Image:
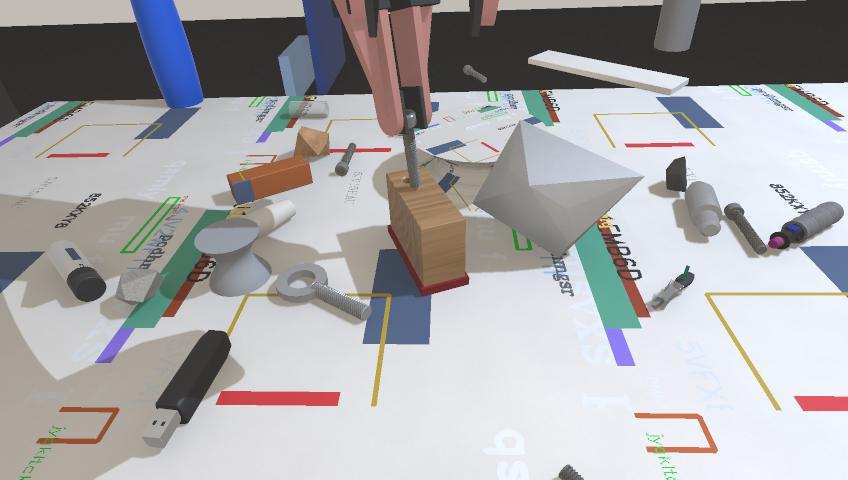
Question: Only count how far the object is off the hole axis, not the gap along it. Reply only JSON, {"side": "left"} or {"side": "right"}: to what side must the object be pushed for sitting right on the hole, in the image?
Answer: {"side": "left"}
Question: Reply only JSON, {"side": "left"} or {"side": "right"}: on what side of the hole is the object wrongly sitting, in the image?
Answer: {"side": "right"}
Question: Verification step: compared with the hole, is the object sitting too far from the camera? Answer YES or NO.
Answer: NO
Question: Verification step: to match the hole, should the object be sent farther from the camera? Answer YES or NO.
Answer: YES
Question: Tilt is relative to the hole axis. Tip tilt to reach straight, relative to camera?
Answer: 6° toward the camera.
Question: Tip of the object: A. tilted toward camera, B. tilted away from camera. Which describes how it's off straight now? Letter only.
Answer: B
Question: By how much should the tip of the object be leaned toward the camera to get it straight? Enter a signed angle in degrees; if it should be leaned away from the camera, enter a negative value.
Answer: 6°
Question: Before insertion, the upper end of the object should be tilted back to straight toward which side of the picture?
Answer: Right
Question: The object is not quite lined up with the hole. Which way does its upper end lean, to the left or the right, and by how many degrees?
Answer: To the left, 4°
